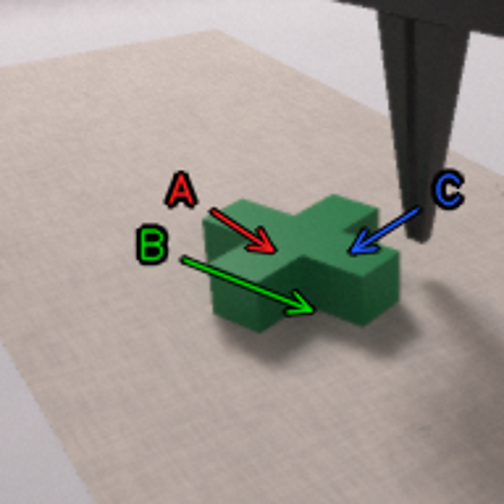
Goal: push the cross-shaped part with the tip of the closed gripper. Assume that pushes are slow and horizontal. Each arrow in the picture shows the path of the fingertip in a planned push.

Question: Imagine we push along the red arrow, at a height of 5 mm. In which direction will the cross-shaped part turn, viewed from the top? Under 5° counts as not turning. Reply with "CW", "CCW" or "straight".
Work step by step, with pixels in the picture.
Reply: The push goes from (213, 211) to (271, 250).
In the picture, it goes mostly right.
The center of mass is at (298, 259). Projected to the push's height, it's at (299, 270).
The push's line passes through the center of mass.
Pushing right, through the center of mass, slides it with almost no turn.
Answer: straight
